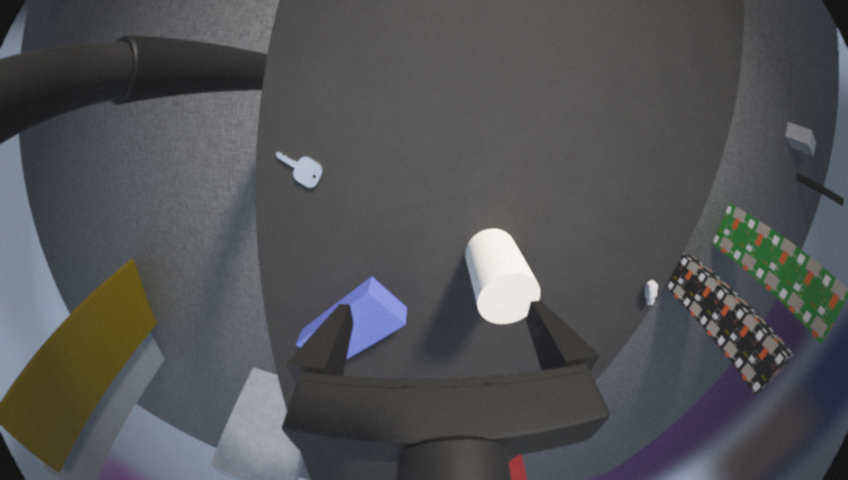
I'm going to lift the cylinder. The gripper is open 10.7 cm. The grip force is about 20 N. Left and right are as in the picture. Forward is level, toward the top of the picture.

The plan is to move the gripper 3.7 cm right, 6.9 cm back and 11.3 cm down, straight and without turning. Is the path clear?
No.

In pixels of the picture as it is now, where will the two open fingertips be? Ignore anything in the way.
(417, 291) and (517, 288)
